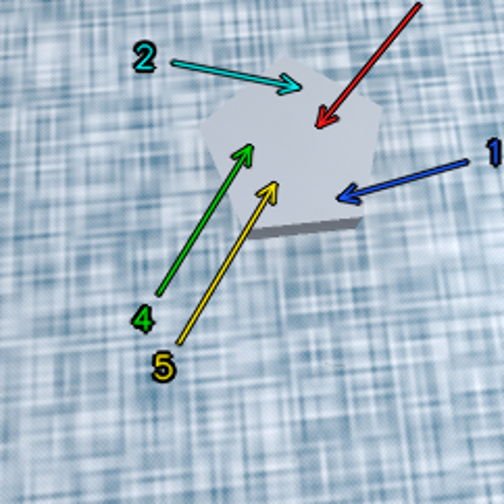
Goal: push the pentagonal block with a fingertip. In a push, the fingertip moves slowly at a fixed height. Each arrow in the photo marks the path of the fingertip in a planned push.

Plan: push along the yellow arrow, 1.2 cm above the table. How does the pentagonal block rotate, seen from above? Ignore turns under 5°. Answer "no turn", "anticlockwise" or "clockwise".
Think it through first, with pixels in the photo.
The push goes from [179, 343] to [274, 184].
In the photo, it goes mostly up.
The center of mass is at [294, 154].
The push's line passes through the center of mass.
Pushing up, through the center of mass, slides it with almost no turn.
Answer: no turn
